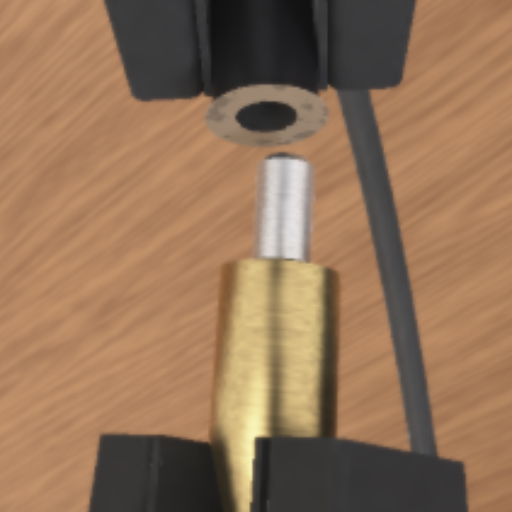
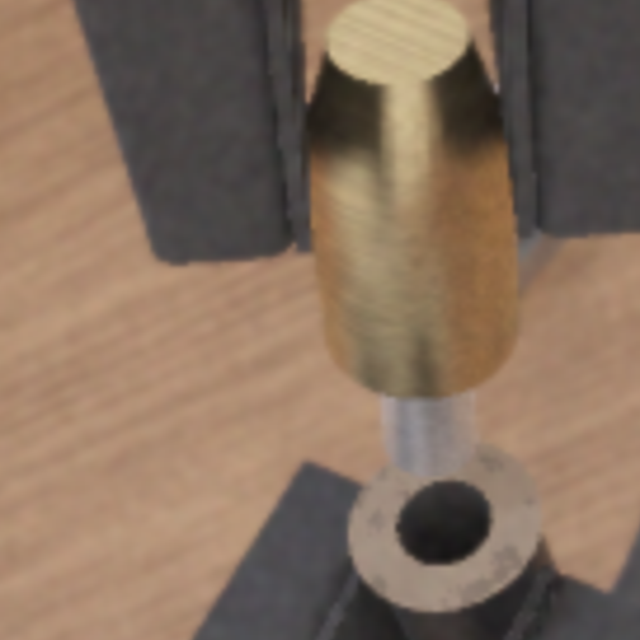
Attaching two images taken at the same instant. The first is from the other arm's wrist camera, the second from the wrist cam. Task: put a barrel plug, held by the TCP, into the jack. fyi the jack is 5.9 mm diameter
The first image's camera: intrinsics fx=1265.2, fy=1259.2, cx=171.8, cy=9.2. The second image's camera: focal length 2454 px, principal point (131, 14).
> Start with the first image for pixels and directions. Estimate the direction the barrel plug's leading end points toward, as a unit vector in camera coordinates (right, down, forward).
[0.08, -0.92, 0.39]
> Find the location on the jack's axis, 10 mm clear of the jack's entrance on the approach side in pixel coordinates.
(271, 211)
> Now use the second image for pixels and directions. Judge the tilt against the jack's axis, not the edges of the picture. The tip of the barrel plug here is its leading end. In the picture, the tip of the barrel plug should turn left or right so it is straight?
right
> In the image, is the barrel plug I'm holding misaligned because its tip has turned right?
No
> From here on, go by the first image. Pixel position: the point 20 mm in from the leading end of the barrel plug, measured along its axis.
(275, 372)
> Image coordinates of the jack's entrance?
(266, 116)
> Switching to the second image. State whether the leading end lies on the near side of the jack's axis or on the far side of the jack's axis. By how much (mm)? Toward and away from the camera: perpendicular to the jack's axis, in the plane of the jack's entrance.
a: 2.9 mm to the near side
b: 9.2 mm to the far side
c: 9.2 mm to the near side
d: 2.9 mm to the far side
d
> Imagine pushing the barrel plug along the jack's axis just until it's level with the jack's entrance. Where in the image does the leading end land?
(444, 477)
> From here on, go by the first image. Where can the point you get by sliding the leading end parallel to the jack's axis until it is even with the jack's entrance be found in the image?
(284, 129)
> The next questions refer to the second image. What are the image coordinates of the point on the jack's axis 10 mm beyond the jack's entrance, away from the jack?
(401, 432)
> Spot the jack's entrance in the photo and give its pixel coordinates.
(444, 522)
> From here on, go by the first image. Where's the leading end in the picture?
(286, 158)
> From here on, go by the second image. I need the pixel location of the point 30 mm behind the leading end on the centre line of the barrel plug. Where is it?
(400, 79)
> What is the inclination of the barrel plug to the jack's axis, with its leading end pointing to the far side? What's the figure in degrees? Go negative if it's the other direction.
-2
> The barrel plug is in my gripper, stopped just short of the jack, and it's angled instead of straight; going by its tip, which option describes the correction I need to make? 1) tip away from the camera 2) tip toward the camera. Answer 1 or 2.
1
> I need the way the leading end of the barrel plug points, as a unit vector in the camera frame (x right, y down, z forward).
[0.13, 0.76, 0.63]
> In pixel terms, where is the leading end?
(431, 449)
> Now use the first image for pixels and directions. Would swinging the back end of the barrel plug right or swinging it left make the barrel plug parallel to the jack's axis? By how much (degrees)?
right, 6°
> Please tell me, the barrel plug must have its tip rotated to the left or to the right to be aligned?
To the left.
